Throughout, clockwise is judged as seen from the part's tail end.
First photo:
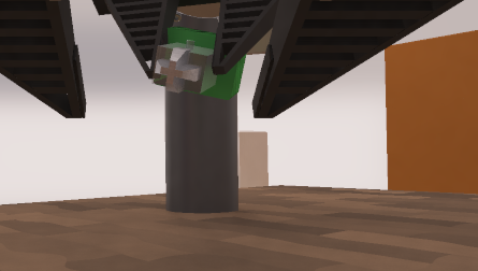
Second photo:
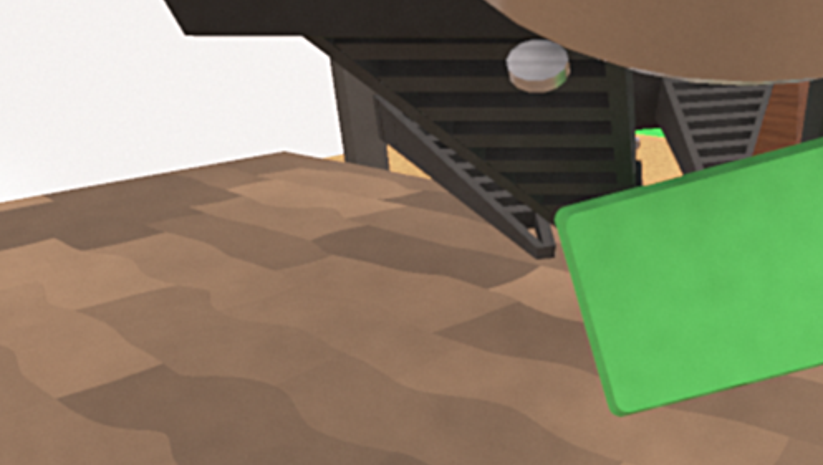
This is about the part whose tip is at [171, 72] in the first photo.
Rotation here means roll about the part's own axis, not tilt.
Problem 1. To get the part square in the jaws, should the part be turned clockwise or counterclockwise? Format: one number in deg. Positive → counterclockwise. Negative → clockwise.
-15
